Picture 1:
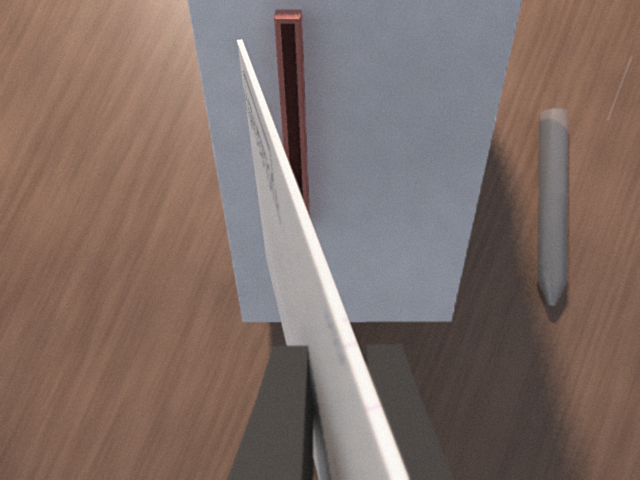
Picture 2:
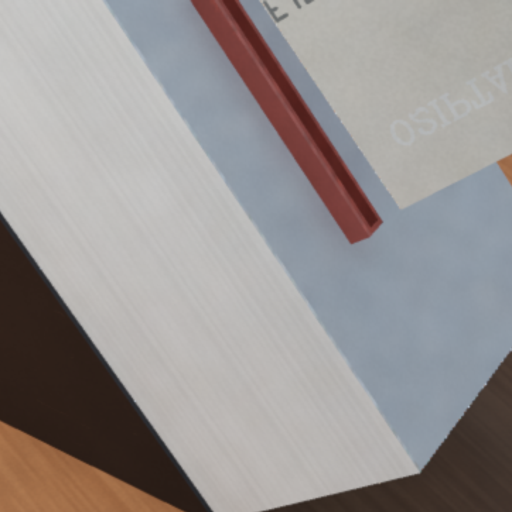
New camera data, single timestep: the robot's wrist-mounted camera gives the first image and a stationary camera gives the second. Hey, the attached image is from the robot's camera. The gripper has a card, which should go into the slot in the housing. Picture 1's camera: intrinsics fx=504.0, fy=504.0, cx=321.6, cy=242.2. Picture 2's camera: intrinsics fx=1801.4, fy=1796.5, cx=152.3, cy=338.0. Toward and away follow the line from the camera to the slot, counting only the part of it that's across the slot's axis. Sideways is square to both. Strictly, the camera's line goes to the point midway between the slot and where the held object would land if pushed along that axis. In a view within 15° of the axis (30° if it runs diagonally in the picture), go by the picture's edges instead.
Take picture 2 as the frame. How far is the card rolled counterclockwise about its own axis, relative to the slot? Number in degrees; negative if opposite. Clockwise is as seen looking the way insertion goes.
1
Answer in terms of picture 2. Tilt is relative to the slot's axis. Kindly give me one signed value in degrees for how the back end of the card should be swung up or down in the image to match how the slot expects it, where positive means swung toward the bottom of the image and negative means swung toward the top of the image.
+4°
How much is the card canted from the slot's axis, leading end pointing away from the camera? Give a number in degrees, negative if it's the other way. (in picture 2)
-14
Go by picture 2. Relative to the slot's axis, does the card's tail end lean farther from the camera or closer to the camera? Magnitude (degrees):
farther, 14 degrees
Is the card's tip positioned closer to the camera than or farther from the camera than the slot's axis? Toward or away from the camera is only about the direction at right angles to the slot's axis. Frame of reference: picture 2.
closer
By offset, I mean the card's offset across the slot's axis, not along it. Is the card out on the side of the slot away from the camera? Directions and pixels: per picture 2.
No
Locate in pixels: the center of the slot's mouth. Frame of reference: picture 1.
(294, 144)
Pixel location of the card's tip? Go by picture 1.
(255, 165)
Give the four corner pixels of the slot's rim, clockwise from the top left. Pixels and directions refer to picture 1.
(280, 23), (294, 23), (304, 234), (294, 234)
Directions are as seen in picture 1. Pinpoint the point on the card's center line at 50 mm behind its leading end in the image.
(302, 334)
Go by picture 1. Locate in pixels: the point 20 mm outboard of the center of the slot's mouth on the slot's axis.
(289, 190)
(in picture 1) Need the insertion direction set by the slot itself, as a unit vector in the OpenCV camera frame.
[0.01, -0.64, 0.77]
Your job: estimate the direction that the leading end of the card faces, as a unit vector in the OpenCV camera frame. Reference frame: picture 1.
[-0.23, -0.61, 0.76]
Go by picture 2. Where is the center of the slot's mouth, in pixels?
(294, 101)
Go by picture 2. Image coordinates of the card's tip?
(318, 87)
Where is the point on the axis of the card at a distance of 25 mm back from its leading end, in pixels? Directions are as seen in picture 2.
(434, 20)
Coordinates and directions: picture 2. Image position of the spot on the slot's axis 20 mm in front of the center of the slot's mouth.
(372, 64)
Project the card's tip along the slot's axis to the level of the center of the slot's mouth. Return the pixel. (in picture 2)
(267, 111)
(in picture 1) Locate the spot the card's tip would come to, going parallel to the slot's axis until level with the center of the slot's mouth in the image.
(262, 136)
